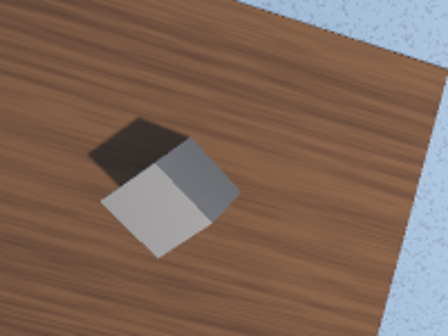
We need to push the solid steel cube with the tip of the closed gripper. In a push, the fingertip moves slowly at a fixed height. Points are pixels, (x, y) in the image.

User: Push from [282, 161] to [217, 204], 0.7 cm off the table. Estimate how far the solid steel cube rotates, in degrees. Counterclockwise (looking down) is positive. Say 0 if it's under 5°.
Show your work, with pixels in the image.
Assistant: In the image, it goes mostly left.
The center of mass is at [174, 196]. Projected to the push's height, it's at [183, 188].
The push's line passes below the center of mass.
Pushing left, below the center of mass, turns it clockwise.
Answer: -39
